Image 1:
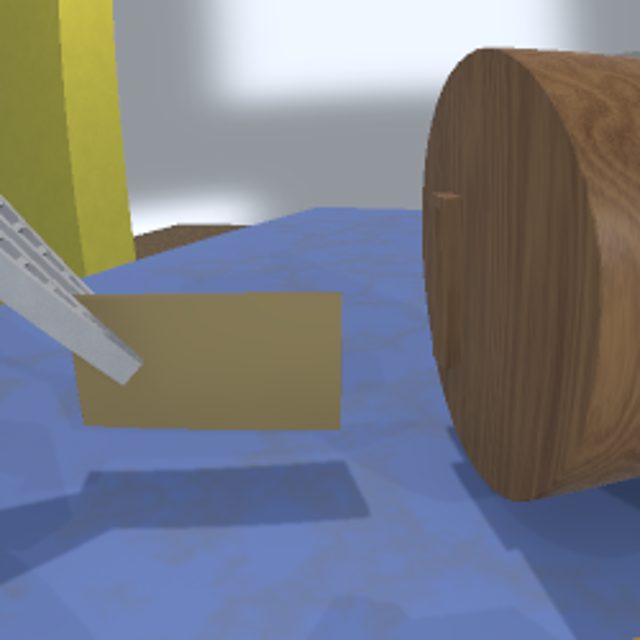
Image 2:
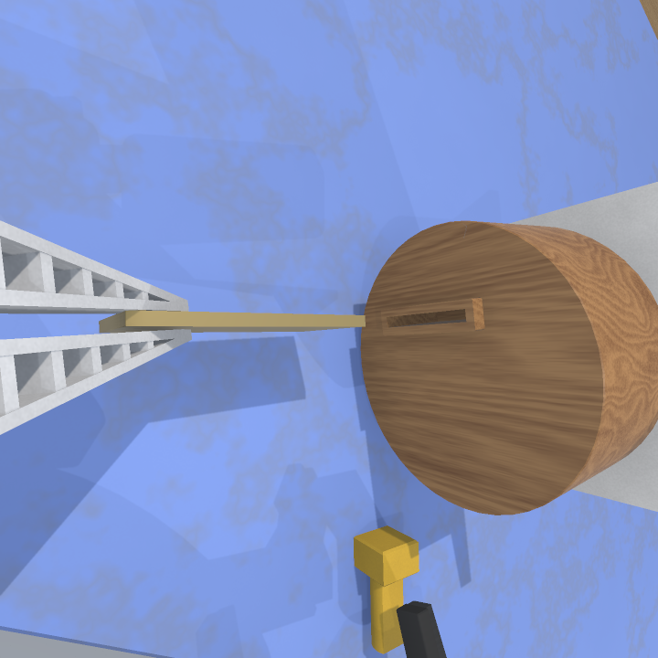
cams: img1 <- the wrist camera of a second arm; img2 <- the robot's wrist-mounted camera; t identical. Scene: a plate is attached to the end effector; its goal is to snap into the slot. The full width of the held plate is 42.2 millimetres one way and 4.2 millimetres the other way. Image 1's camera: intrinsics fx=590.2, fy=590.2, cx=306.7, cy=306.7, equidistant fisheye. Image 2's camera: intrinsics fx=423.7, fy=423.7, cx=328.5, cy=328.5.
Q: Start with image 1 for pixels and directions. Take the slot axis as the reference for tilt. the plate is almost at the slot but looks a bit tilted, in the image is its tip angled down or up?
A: its tip is angled down.
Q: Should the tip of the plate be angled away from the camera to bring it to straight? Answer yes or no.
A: yes
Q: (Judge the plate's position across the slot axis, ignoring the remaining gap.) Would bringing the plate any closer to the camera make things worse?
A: No
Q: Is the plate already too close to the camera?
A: No
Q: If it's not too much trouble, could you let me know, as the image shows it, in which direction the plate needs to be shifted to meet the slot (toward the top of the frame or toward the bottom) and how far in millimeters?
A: Toward the top of the frame, 20.5 mm
